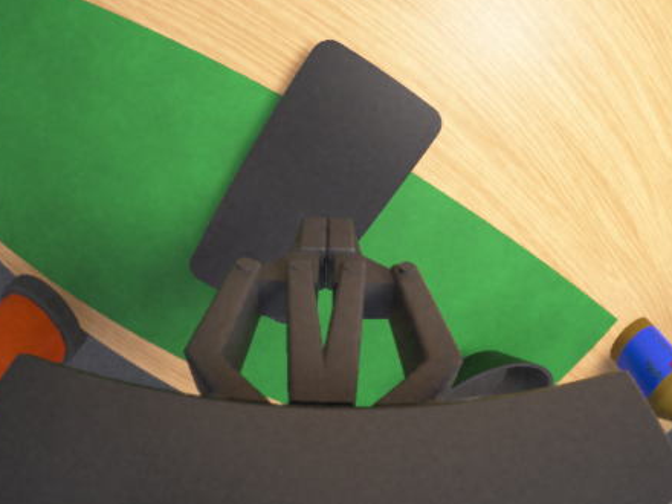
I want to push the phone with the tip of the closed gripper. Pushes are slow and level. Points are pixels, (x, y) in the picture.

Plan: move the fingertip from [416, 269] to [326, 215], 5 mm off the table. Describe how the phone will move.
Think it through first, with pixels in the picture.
In the picture, it goes mostly left.
The center of mass is at [303, 199].
The push's line passes through the center of mass.
Pushing left, through the center of mass, slides it with almost no turn.
Answer: It slides along with almost no turn.
